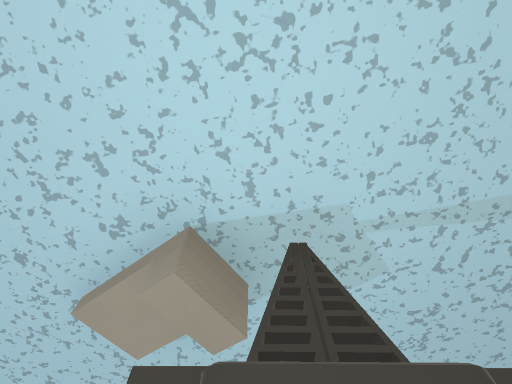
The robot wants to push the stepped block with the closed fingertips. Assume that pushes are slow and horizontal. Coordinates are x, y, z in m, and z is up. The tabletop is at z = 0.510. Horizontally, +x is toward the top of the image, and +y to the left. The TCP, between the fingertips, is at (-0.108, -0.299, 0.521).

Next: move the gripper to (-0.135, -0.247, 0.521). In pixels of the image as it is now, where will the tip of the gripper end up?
(205, 284)

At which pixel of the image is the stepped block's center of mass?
(172, 298)

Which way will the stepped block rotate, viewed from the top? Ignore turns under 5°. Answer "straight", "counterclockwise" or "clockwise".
straight
